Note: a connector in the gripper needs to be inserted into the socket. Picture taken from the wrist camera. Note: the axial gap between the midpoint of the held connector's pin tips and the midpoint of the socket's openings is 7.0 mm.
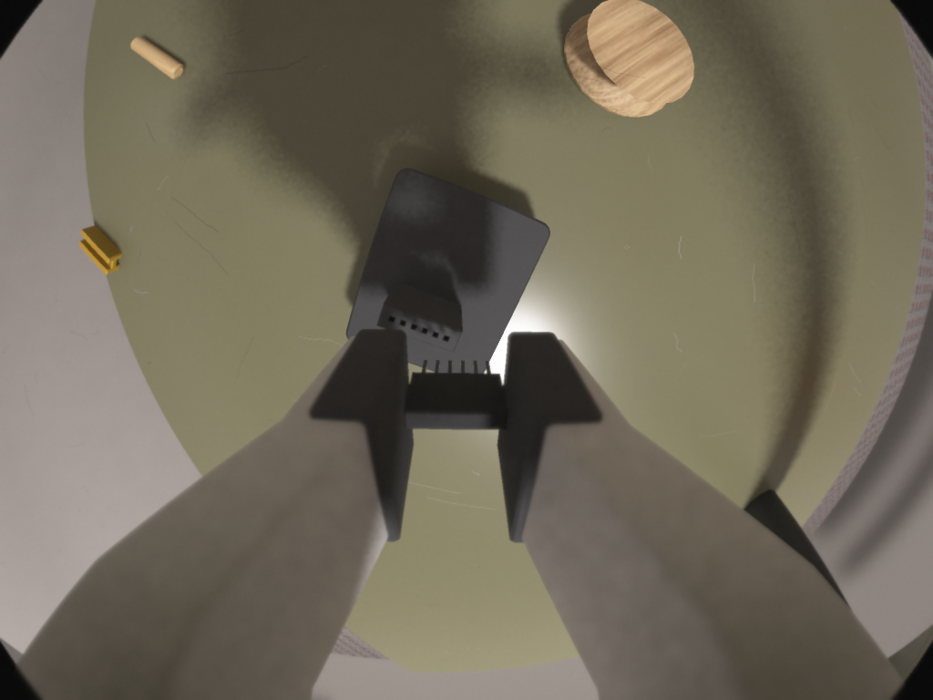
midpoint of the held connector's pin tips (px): [456, 361]
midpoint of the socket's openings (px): [419, 329]
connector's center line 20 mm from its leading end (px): [455, 421]
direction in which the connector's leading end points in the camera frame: [-0.02, -0.44, 0.90]
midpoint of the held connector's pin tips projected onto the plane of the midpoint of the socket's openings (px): [456, 347]
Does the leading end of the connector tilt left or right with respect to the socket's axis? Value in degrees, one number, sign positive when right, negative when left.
0.8
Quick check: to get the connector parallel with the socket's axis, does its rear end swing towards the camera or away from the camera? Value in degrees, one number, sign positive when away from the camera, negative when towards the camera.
0.6
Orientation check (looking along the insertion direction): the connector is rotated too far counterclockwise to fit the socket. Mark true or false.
True
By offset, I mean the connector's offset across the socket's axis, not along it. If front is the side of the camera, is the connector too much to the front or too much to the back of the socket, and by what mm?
Too much to the back, 3.5 mm.
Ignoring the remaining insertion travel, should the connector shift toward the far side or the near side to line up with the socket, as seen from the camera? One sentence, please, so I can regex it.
It should shift toward the near side.
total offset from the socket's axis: 9.3 mm
